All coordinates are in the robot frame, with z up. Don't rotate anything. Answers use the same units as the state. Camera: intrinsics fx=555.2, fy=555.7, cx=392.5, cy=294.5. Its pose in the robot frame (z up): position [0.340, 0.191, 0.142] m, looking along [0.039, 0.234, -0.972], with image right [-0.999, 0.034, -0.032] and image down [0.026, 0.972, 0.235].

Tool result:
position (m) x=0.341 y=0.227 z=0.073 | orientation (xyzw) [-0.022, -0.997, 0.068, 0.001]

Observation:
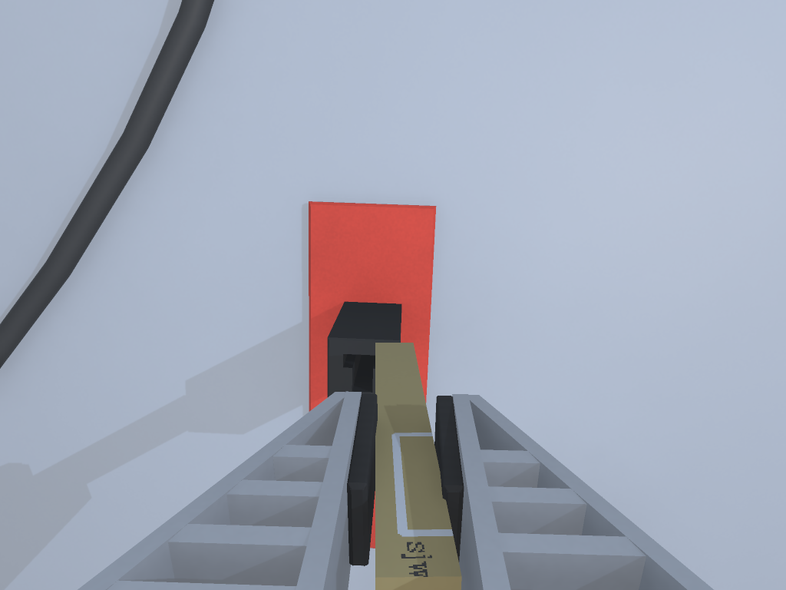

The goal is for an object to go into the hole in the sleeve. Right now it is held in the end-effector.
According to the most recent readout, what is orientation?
[-0.022, -0.997, 0.068, 0.001]

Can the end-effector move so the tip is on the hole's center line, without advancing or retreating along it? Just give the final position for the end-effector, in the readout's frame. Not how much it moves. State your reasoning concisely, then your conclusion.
Now at x=0.341 y=0.227 z=0.073
Move by x=0.007 y=0.006 z=0.000
x: 0.341 + 0.007 = 0.348
y: 0.227 + 0.006 = 0.233
z: 0.073 + 0.000 = 0.073
=> x=0.348 y=0.233 z=0.073
